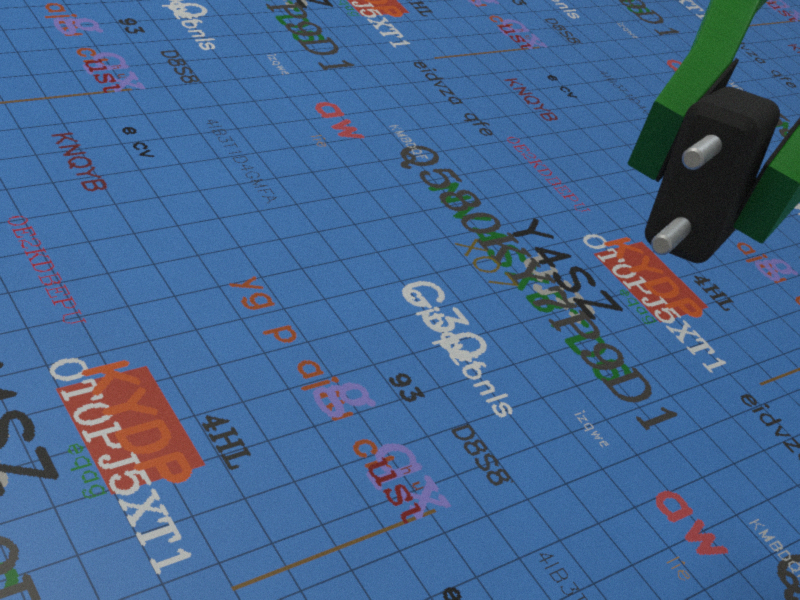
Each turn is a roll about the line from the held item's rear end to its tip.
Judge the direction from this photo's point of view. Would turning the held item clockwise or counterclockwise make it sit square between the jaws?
Clockwise
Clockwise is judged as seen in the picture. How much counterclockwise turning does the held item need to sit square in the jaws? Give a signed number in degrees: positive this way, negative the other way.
-10
